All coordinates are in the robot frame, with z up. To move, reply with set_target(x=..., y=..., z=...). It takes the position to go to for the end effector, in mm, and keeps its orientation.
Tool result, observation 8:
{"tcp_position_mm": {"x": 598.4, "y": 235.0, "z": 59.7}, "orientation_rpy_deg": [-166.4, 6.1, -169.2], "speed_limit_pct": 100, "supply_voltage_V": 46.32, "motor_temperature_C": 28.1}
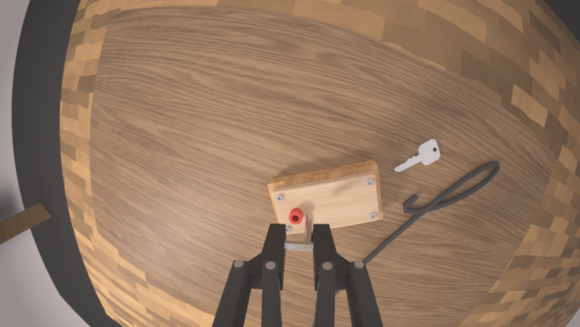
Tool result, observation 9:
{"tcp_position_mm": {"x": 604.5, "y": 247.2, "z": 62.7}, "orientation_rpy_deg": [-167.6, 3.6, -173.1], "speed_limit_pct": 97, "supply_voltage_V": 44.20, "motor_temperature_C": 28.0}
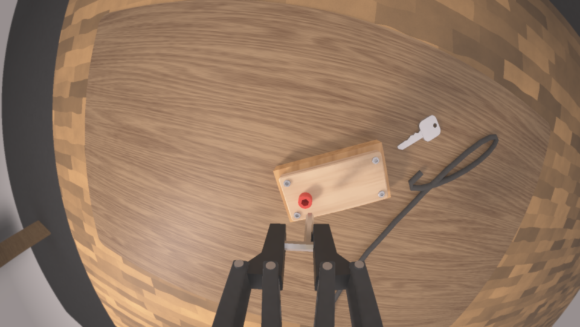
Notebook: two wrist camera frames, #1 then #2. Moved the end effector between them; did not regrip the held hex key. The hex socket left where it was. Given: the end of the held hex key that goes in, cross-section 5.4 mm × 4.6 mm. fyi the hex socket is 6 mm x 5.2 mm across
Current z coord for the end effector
62.7
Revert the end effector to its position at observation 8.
set_target(x=598.4, y=235.0, z=59.7)
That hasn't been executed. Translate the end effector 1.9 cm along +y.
set_target(x=604.5, y=266.2, z=62.7)
